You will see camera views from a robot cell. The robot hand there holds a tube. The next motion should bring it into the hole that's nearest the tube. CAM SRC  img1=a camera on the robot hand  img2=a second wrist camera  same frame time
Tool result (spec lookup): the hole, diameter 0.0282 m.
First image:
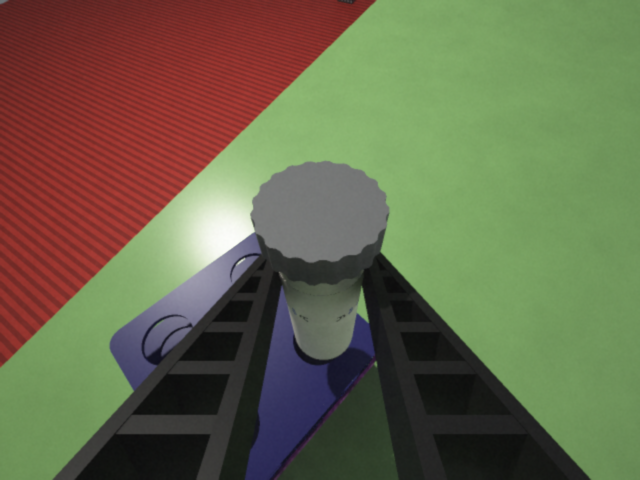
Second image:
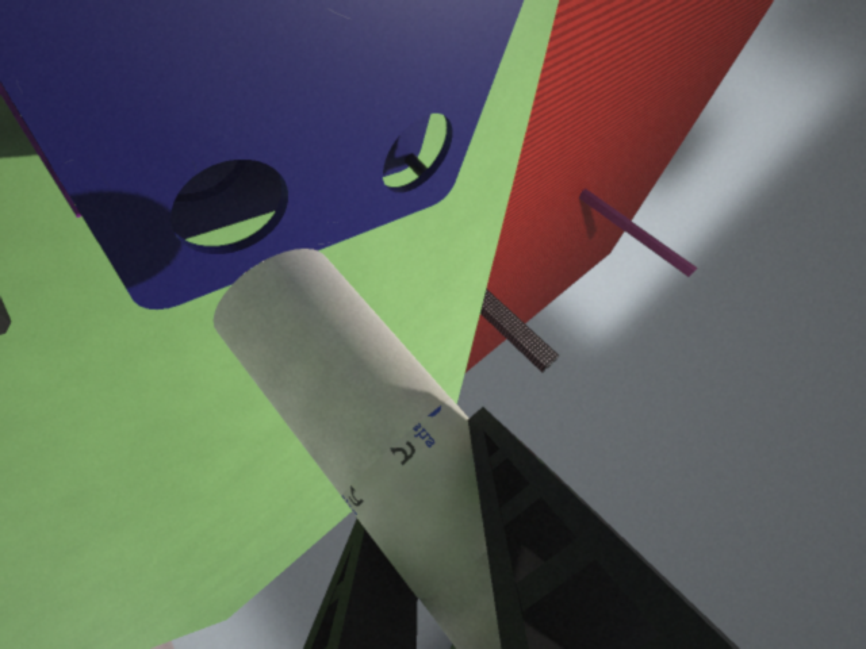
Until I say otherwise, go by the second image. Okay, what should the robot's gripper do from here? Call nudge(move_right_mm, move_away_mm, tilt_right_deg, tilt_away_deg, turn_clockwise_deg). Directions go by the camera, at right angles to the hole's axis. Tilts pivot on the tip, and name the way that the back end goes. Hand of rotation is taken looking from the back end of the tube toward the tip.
nudge(4.2, 1.6, -2, -3, 0)
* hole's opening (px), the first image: (318, 338)
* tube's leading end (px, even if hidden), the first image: (323, 330)
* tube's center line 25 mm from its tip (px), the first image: (323, 308)
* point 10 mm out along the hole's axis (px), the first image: (317, 333)
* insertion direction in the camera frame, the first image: [0.00, 0.55, 0.83]
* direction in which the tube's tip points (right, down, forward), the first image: [0.02, 0.60, 0.80]
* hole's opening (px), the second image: (234, 210)
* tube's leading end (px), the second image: (273, 293)
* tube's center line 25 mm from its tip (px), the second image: (343, 378)
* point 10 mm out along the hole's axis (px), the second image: (256, 238)
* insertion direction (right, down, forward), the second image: [-0.63, -0.73, 0.26]
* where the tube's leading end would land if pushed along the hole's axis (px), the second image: (215, 215)
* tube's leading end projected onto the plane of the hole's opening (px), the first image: (323, 344)
